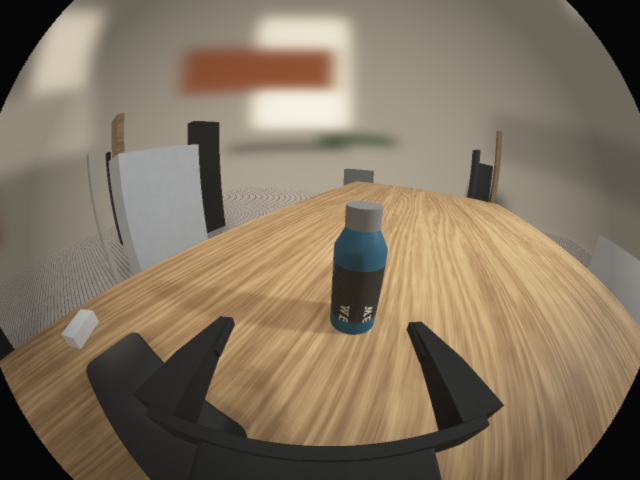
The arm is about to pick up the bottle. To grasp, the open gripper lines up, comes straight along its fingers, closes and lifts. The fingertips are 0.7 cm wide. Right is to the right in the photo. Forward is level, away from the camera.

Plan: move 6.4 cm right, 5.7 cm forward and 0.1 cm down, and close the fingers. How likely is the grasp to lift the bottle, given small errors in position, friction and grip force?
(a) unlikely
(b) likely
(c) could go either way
c

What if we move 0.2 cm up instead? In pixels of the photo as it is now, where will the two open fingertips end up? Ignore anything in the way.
[233, 318] and [408, 323]

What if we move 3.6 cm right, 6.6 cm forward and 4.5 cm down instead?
[302, 309] and [408, 308]

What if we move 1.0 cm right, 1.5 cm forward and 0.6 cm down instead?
[257, 313] and [411, 315]

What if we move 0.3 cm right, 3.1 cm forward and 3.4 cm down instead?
[258, 325] and [388, 328]

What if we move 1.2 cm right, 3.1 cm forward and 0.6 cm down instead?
[265, 299] and [407, 301]

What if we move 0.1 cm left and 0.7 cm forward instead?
[236, 313] and [402, 317]

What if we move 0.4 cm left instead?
[228, 320] and [401, 326]

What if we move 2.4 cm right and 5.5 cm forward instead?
[284, 275] and [411, 276]
